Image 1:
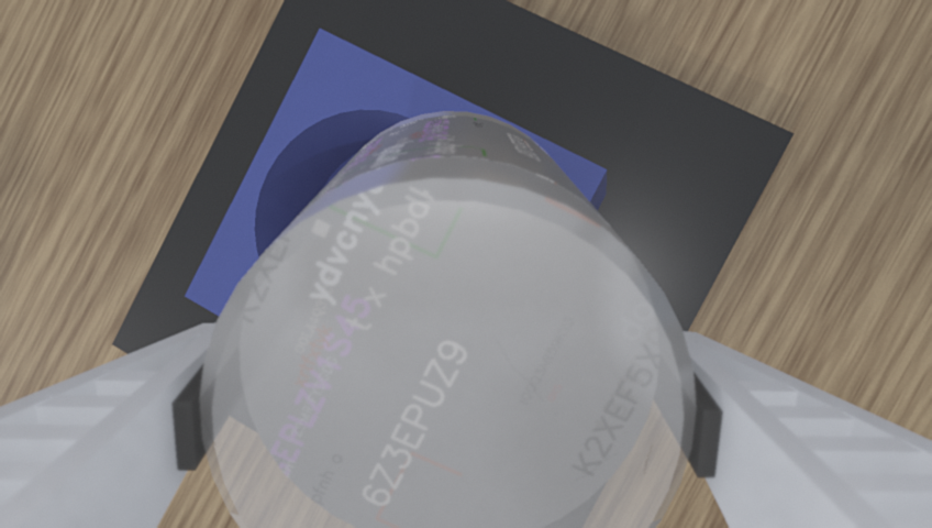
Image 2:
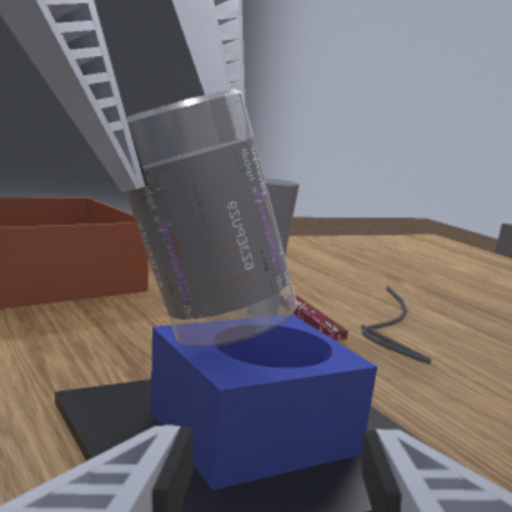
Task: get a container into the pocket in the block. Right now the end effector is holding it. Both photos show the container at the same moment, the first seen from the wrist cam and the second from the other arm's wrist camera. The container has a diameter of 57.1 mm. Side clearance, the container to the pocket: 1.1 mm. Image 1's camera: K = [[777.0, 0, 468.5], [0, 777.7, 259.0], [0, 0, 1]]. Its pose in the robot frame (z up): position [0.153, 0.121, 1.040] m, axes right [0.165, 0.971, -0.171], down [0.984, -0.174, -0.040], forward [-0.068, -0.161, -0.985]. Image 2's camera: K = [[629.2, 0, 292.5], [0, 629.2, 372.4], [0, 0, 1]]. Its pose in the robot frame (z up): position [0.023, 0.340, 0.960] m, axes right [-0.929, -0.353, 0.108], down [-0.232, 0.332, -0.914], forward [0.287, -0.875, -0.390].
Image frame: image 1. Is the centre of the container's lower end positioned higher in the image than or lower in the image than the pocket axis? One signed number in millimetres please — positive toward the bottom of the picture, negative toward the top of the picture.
+4.6

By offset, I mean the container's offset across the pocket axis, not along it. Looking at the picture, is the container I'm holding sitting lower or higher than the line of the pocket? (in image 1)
lower
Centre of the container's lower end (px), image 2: [237, 323]
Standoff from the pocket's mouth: 16.2 mm
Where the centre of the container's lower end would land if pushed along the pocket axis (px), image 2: [235, 356]
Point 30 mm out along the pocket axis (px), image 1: [320, 212]
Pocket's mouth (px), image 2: [273, 344]

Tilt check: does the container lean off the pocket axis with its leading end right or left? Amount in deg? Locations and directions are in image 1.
Left, 10°

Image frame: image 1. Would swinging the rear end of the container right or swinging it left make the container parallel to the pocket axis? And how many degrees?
Left, 10°
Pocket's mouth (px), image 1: [362, 224]
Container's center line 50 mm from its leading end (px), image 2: [205, 215]

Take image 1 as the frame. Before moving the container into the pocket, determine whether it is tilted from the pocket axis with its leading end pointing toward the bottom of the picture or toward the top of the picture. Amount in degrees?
Up, 18°

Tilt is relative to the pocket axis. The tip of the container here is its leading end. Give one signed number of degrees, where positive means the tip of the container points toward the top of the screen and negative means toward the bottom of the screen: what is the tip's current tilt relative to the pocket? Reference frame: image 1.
18
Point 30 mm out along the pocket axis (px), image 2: [279, 286]
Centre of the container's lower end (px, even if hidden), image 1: [452, 236]
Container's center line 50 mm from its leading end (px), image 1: [451, 306]
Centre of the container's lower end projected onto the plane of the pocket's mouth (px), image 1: [465, 240]

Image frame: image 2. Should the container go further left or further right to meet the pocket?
right

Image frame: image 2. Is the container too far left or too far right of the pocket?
left
